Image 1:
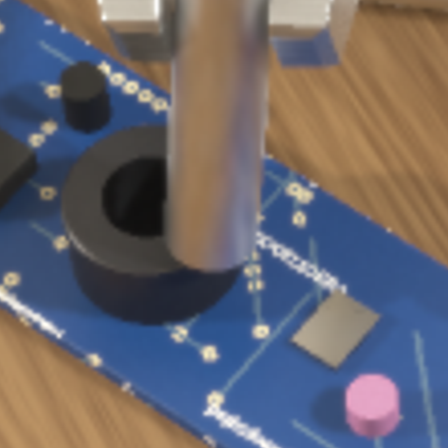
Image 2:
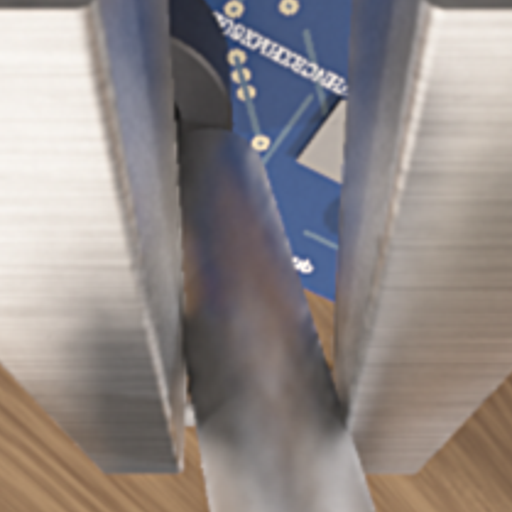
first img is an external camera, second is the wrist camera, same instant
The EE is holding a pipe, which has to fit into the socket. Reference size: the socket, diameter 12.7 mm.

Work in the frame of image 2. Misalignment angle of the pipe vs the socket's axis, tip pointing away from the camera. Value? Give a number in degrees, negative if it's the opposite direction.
10
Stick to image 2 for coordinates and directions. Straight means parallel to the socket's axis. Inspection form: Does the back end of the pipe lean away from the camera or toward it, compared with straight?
The back end leans 10° toward the camera.
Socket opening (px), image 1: (149, 196)
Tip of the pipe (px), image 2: (209, 180)
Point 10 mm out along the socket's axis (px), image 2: (120, 182)
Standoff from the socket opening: 1.3 mm
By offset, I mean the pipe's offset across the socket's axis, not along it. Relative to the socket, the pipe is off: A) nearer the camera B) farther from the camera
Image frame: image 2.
B
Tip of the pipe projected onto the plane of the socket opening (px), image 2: (209, 173)
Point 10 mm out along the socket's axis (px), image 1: (142, 154)
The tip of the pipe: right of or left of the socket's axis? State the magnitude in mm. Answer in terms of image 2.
Right, 9.2 mm
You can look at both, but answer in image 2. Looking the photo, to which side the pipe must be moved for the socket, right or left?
Left
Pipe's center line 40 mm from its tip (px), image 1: (223, 14)
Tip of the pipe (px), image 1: (211, 235)
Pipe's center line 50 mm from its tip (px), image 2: (275, 446)
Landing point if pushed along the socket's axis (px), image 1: (212, 241)
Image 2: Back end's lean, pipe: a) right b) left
a
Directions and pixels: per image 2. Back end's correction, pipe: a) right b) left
b
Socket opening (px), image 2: (122, 127)
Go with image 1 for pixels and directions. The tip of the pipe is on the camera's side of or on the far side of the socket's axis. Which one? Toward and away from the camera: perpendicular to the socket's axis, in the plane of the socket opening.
Camera's side
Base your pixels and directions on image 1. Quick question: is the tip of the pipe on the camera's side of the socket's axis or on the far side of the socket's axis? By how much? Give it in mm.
Camera's side, 8.2 mm
